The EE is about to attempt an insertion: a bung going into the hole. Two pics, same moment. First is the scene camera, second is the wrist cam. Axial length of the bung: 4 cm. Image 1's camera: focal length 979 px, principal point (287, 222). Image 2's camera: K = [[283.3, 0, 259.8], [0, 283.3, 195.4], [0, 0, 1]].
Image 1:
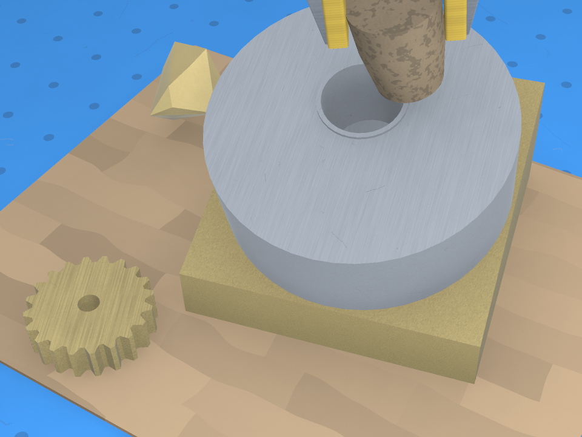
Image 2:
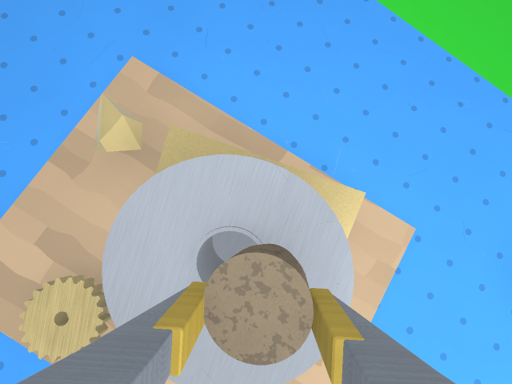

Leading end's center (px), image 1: (409, 77)
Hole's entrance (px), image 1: (362, 97)
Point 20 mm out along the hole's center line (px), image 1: (358, 67)
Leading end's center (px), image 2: (269, 273)
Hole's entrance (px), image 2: (230, 264)
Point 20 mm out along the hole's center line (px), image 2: (224, 282)
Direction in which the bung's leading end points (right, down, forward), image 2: [0.13, 0.00, 0.99]
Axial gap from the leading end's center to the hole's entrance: 10.4 mm
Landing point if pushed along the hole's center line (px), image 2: (269, 264)
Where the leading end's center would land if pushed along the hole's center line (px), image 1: (410, 92)
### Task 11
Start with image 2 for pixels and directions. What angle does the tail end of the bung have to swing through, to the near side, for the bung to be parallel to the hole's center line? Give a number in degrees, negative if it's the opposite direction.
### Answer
-6.4
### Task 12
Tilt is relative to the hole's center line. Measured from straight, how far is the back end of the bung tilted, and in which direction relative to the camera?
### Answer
6.4°, toward the camera
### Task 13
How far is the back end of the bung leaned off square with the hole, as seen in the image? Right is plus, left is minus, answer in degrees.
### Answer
-7.5°
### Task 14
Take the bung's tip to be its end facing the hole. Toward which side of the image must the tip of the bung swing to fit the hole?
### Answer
Left
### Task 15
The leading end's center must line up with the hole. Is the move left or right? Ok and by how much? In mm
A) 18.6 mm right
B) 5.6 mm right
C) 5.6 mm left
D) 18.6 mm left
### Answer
D
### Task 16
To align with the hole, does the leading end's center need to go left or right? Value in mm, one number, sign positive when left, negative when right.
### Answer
18.6
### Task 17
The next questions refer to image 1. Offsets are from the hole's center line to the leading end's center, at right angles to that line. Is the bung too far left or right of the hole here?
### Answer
right
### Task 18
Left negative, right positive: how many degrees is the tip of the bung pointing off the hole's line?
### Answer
6.4°
